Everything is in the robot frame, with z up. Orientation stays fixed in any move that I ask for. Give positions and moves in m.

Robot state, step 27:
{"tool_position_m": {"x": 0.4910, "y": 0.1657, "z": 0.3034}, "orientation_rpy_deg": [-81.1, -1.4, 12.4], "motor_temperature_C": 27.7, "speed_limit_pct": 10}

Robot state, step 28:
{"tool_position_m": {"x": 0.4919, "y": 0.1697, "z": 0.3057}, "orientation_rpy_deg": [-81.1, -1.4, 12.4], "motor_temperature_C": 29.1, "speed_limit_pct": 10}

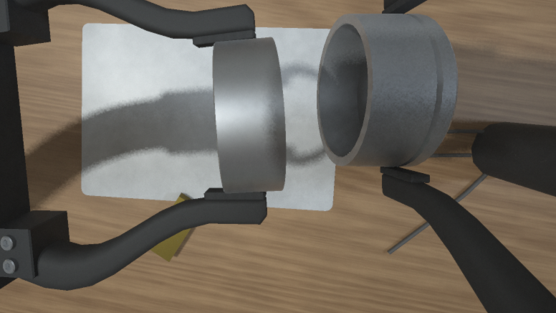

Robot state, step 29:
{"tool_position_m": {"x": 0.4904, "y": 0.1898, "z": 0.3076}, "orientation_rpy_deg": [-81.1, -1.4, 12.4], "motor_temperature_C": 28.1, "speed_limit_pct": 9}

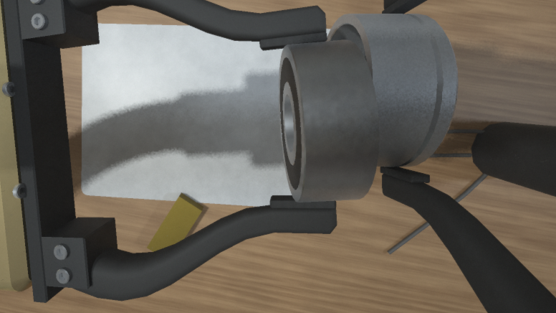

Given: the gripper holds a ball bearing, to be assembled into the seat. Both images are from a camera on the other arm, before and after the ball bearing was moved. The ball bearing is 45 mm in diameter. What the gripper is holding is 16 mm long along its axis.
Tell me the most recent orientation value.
[-81.1, -1.4, 12.4]
